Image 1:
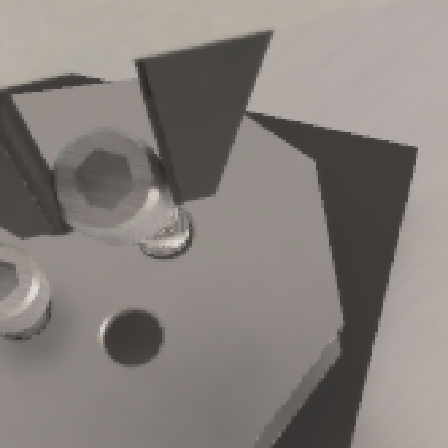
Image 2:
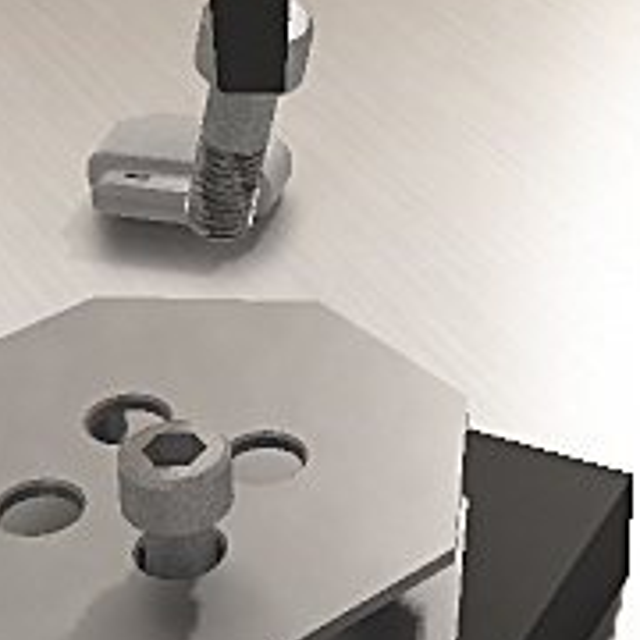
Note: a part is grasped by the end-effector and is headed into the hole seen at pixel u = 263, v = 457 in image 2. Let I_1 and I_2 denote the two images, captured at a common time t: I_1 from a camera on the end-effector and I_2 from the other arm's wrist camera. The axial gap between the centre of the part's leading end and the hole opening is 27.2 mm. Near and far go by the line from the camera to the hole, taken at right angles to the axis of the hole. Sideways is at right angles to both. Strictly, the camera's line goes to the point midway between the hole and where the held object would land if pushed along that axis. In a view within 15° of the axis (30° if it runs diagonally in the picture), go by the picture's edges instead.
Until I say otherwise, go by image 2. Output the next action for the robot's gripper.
Swing the part's tail end 11.1 deg left and 8.4 deg to the far side, pivoting on its bottom. Move the part 4.1 mm right and 9.9 mm to the near side. Then push it straight in.
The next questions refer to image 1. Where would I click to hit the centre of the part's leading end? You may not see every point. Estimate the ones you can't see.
(162, 228)
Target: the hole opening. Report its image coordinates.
(132, 336)
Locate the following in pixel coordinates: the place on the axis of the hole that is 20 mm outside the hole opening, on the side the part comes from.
(109, 293)
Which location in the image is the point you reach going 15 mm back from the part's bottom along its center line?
(136, 206)
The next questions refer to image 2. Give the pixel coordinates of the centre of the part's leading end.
(217, 221)
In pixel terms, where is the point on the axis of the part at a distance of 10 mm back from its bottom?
(230, 154)
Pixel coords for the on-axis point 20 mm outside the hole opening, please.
(257, 317)
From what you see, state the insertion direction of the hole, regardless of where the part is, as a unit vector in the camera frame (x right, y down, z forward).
[-0.05, 0.89, 0.46]
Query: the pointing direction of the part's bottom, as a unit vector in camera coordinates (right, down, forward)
[-0.26, 0.80, 0.53]
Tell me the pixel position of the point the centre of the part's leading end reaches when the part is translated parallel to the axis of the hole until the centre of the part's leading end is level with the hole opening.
(226, 411)
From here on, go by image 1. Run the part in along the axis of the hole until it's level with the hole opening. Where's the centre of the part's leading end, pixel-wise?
(184, 295)
